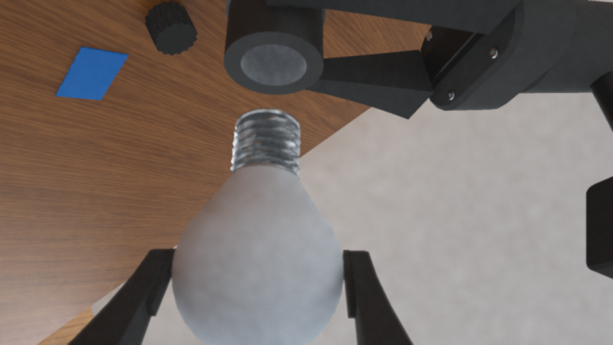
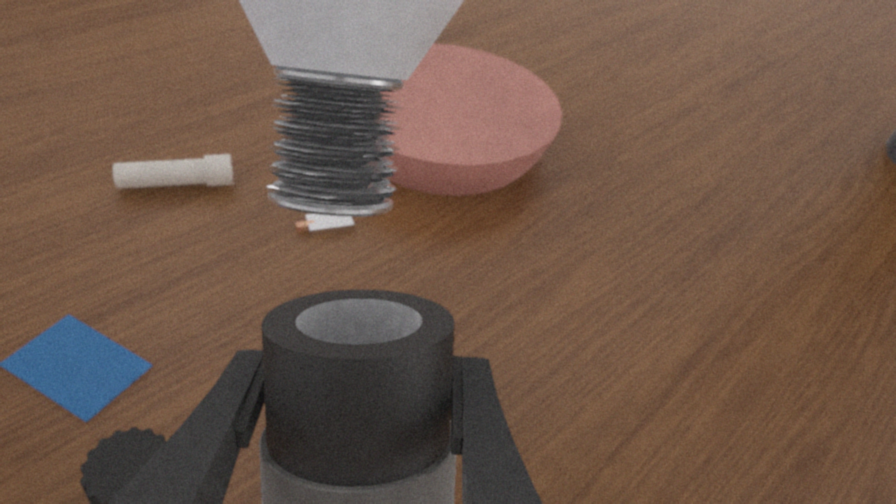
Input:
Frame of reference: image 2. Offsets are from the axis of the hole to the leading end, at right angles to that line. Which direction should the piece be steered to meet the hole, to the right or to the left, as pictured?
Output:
It should be steered to the right.

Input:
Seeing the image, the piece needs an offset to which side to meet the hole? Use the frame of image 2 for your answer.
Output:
The right

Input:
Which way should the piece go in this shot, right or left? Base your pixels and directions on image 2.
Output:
It should go right.

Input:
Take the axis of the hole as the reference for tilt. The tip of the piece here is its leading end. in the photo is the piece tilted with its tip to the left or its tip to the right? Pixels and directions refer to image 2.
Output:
left

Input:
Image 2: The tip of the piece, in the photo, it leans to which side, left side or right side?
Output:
left
